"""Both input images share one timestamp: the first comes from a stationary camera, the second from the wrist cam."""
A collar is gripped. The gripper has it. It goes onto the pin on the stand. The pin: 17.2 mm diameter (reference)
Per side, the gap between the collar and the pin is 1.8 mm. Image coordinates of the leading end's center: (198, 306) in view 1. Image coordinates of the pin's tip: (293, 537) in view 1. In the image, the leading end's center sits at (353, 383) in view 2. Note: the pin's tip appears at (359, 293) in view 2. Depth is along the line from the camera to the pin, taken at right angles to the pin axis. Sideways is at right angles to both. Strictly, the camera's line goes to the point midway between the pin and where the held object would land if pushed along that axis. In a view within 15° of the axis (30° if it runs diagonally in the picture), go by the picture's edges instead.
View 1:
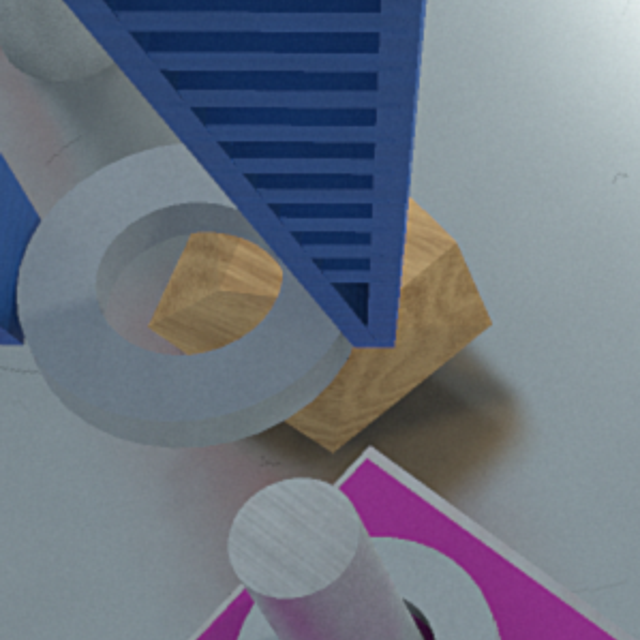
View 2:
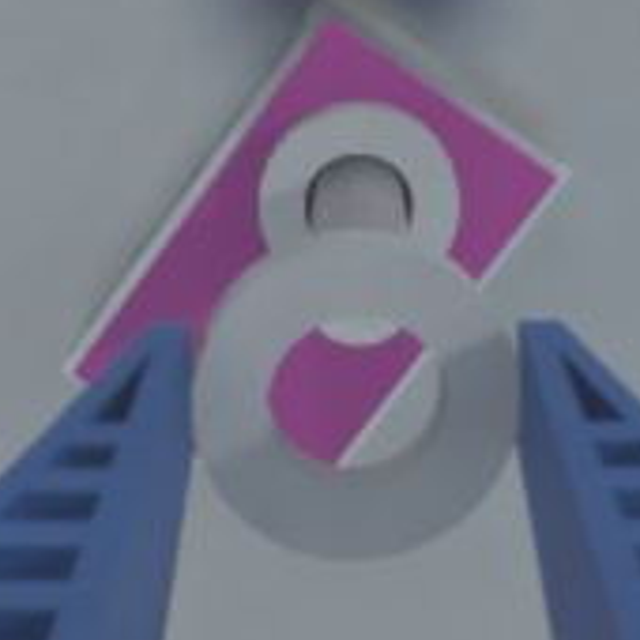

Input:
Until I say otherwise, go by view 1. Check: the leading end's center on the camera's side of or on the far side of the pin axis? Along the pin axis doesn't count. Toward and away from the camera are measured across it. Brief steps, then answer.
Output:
View 1: leading end at (198, 306), pin at (293, 537)
View 2: leading end at (353, 383), pin at (359, 293)
Let g be the gap along the axis, d the offset away from view 1's camera, and s the offset to the right in view 1
s ≈ 3.9 mm
In view 1 it looks 28.9 mm out along the axis: 0.46 g + 0.89 d - 0.01 s = 28.9
In view 2 it looks 10.5 mm out along the axis: 0.37 g - 0.77 d - 0.51 s = 10.5
Solving: g = 48.9 mm, d = 7.3 mm
So: Far side
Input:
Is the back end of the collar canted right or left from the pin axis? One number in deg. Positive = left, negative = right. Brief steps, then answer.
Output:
Leading end at (198, 306)
10 mm back along its center line: (184, 260)
If it were straight, that would be at (175, 265)
The difference has a component of 10.1 px right
At about 9.09 px/mm, that's 10.1 / 9.09 = 1.1 mm
Its back end leans asin(1.1 / 10) = 6° that way, so its leading end points left
So: -6
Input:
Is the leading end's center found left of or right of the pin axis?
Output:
Right
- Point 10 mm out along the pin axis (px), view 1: (275, 506)
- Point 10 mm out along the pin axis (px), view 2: (359, 319)
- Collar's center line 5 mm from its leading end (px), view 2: (356, 399)
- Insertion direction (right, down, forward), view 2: [0.02, -0.19, 0.98]
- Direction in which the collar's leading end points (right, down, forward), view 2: [-0.07, -0.12, 0.99]
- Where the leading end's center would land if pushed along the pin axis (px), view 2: (354, 244)
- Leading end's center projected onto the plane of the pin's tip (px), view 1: (296, 481)
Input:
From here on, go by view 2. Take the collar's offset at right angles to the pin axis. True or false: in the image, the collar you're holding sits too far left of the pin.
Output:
True
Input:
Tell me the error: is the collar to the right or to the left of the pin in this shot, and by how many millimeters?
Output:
To the left, 0.8 millimeters
